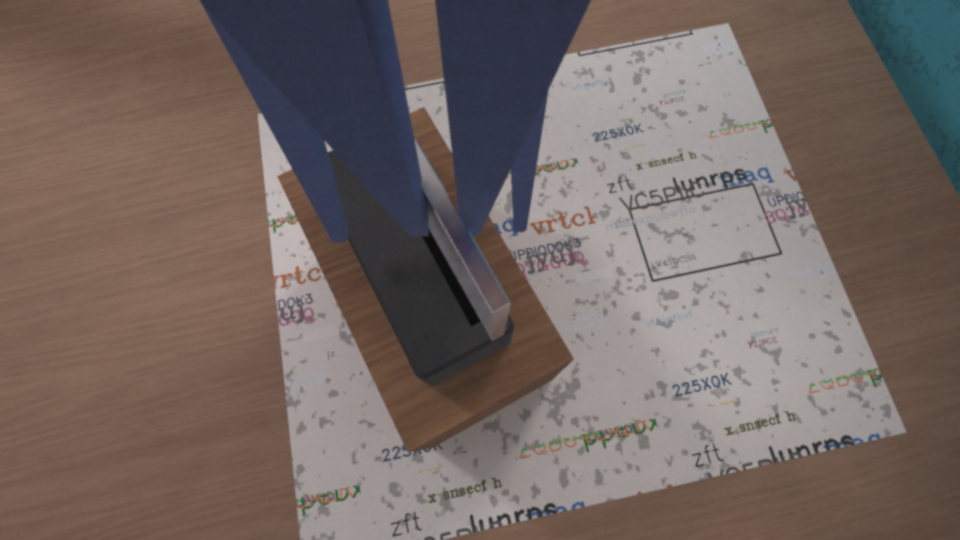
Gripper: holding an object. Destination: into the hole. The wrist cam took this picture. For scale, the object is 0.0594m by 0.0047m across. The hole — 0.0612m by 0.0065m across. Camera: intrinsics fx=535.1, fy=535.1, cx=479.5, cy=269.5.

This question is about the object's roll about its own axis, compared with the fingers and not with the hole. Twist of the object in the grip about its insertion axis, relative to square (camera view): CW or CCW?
CCW
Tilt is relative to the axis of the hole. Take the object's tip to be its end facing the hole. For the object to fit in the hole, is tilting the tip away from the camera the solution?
No
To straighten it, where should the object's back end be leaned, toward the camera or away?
It should be leaned away from the camera.
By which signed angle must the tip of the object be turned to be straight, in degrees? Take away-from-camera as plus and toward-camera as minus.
-5°
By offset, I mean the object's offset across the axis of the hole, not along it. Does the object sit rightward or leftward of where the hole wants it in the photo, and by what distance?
Rightward, 4.8 mm
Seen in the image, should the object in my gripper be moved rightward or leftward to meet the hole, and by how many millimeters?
Leftward, 4.8 mm
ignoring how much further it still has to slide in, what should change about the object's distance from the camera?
make it farther
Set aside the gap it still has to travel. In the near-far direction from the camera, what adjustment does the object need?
Move it farther from the camera.
